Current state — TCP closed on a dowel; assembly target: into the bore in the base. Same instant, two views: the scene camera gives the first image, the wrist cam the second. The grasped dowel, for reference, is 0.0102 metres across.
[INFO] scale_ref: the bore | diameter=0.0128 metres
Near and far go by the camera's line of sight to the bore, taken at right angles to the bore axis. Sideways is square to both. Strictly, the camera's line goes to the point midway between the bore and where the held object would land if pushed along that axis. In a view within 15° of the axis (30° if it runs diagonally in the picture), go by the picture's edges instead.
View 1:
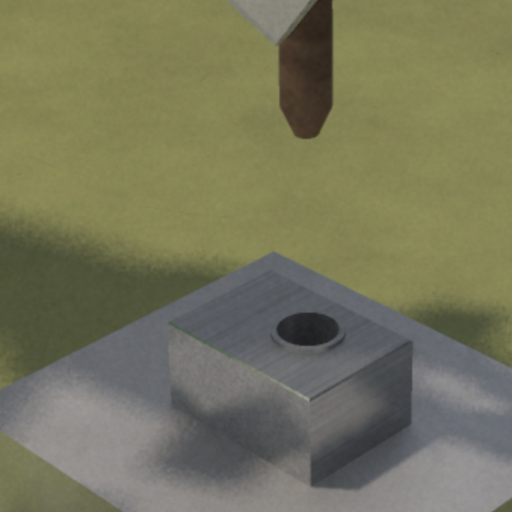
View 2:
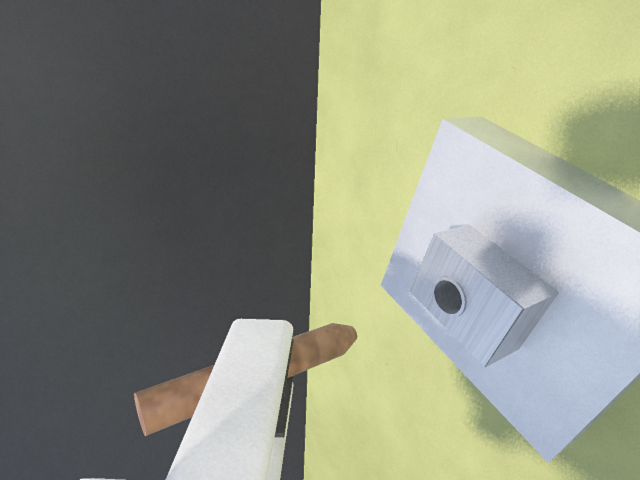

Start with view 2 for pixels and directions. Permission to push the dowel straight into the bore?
Yes. It's lined up and straight, so guide it straight in.
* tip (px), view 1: [306, 133]
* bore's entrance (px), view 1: [308, 329]
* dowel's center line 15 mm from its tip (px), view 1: [305, 61]
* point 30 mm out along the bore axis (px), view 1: [306, 198]
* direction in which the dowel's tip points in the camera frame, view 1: [0.00, 0.88, 0.48]
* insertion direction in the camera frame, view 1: [0.00, 0.88, 0.48]
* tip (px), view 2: [352, 333]
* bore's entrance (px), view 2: [447, 297]
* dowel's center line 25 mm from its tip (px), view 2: [282, 359]
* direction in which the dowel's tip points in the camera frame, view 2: [0.83, -0.19, 0.53]
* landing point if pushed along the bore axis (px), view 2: [447, 297]
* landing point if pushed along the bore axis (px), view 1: [308, 328]
